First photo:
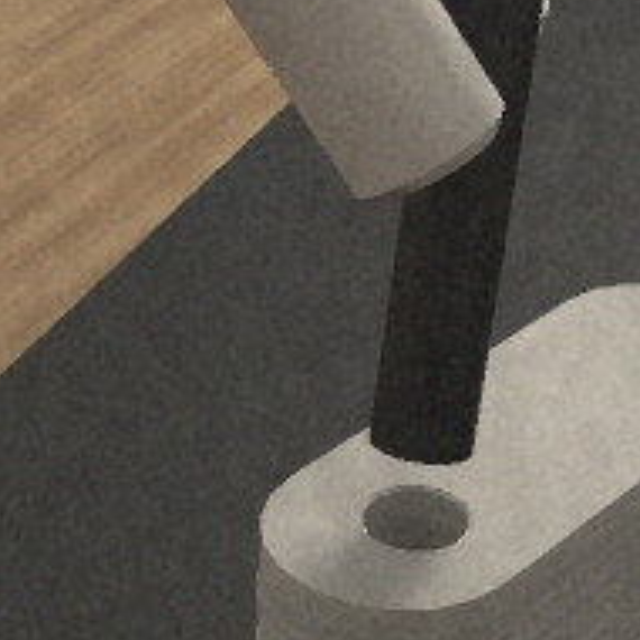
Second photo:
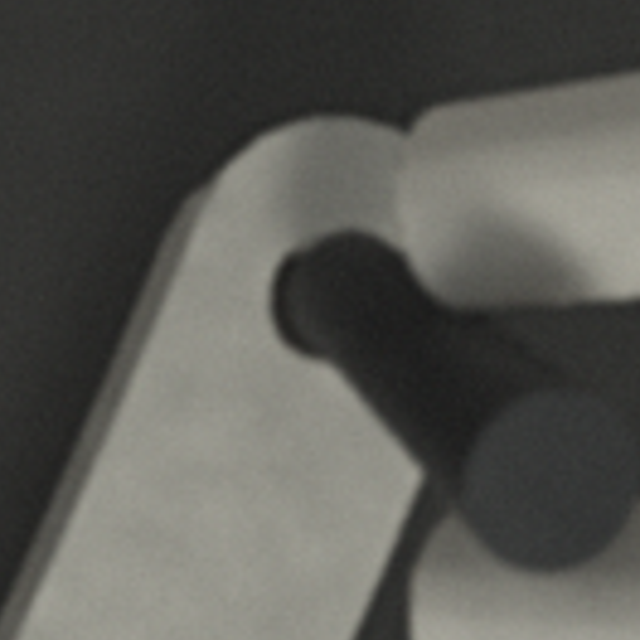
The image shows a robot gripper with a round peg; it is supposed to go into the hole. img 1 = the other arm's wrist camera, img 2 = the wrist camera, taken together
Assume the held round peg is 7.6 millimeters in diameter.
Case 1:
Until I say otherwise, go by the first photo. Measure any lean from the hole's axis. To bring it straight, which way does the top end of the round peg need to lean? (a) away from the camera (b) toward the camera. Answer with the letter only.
b

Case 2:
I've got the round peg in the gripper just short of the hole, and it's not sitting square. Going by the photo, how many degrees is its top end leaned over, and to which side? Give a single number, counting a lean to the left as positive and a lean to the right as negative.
-4°

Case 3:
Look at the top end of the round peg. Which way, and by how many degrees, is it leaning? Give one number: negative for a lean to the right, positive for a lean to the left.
-4°

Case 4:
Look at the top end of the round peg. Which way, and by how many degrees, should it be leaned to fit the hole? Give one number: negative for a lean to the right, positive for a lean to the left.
+4°
